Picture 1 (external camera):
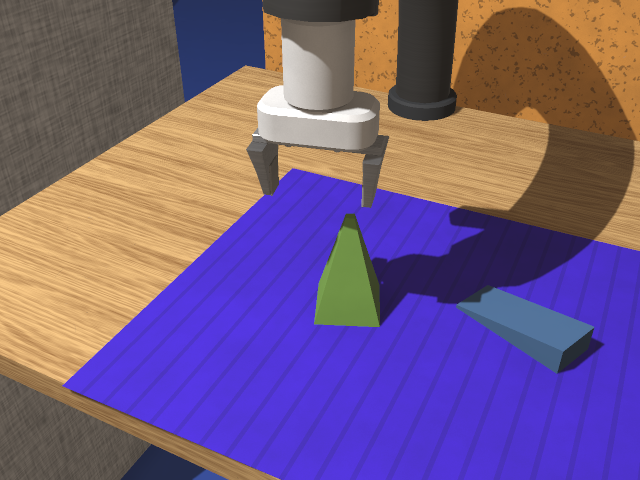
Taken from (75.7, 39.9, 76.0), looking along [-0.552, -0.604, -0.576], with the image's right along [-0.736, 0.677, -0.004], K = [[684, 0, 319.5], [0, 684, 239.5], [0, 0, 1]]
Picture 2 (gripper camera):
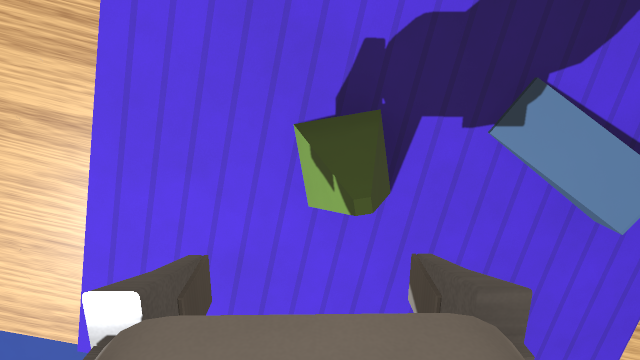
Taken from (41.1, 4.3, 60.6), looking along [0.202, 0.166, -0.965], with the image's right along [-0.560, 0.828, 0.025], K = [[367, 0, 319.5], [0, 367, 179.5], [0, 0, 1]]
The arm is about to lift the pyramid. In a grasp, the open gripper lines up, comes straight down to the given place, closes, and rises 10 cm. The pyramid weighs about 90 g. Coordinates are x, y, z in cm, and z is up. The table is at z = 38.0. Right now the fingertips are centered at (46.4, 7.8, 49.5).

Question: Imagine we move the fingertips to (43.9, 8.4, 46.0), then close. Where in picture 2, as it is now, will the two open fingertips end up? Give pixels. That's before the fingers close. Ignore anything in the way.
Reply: (274, 195) and (433, 194)

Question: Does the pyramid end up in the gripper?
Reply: Yes

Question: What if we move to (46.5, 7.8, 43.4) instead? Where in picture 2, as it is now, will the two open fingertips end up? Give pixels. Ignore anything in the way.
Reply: (242, 215) and (376, 214)

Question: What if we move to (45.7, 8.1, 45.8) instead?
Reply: (246, 222) and (400, 222)
